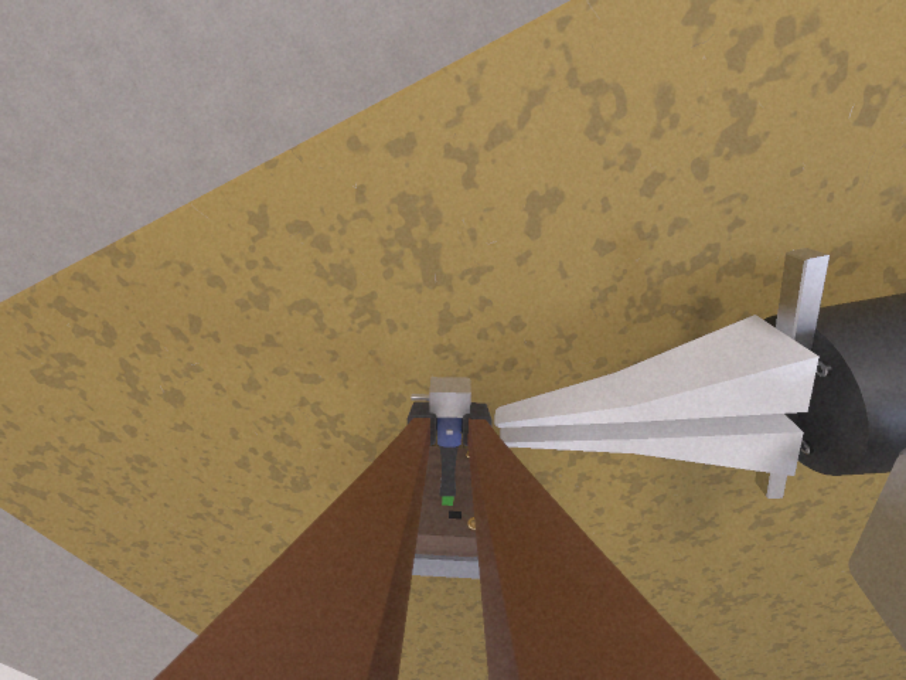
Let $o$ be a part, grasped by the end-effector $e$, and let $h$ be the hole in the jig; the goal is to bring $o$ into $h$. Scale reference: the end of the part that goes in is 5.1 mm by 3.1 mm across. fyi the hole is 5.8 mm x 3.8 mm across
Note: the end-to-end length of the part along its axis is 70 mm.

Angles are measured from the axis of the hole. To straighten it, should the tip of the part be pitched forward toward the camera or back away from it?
The tip should be pitched forward toward the camera.
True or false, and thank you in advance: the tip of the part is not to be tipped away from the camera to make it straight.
True
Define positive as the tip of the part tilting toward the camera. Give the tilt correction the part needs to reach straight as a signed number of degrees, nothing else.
4
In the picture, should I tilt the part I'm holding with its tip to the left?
Yes
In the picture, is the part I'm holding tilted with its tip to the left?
No
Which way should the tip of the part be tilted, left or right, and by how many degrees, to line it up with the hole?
Left, 2 degrees
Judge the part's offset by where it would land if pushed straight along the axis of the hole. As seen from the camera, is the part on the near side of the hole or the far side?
far
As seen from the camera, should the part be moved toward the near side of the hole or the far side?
near
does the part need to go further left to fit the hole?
no
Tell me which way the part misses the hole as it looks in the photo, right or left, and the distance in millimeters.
Left, 4.0 millimeters
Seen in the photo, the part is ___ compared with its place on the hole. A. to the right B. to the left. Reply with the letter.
B
